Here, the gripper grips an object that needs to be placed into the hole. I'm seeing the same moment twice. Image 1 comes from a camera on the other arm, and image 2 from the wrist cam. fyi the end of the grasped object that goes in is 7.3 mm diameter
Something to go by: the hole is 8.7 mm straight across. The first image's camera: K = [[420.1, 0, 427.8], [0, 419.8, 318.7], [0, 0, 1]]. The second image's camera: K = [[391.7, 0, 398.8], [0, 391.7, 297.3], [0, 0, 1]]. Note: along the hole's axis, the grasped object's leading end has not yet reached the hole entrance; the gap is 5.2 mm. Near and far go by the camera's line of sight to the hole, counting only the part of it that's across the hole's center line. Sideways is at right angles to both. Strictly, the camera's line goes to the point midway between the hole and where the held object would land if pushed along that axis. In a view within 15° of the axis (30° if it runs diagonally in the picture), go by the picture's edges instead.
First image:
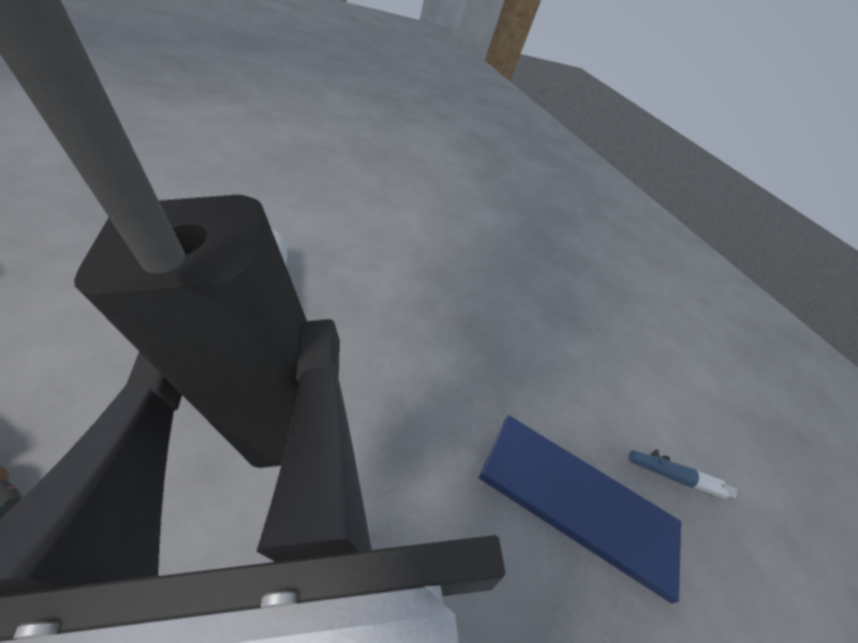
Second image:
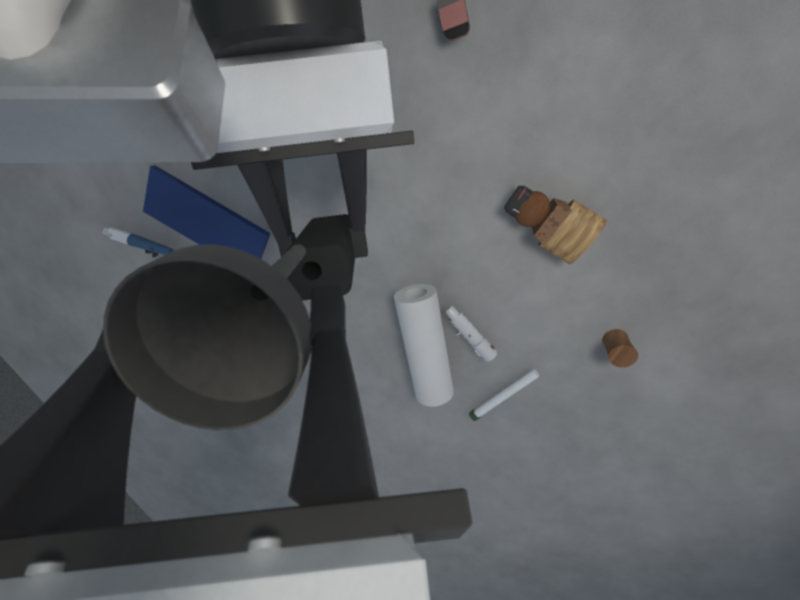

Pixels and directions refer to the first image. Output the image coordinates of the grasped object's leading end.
x=163, y=259
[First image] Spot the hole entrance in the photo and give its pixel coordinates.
x=180, y=240
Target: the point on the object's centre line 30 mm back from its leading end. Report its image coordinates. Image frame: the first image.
x=25, y=18
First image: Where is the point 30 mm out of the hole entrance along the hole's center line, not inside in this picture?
x=57, y=42
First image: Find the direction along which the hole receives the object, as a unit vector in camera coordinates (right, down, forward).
[0.02, 0.62, 0.78]
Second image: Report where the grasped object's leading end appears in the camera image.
x=298, y=251
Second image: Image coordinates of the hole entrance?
x=311, y=270
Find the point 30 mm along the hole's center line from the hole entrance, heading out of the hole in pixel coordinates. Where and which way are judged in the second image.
x=300, y=295
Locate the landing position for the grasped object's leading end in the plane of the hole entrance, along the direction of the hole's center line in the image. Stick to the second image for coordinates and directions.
x=300, y=248
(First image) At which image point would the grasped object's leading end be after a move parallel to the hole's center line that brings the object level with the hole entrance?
x=180, y=283
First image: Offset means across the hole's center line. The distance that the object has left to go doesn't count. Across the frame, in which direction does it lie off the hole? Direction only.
left
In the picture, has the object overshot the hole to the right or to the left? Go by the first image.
It has overshot to the left.
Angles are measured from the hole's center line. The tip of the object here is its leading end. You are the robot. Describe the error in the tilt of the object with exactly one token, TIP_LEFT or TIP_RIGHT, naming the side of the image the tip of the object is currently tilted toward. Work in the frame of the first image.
TIP_LEFT
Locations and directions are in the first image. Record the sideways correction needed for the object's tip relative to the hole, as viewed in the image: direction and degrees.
Right, 3.9°
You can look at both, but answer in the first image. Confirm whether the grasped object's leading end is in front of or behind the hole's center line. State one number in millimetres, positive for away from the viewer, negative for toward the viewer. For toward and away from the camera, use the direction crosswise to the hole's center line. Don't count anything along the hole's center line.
-10.3
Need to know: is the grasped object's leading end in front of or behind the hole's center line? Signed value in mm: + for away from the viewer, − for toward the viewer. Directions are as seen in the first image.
-10.3
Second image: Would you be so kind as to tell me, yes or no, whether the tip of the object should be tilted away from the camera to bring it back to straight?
Yes
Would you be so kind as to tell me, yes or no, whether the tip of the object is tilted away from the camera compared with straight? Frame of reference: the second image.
No
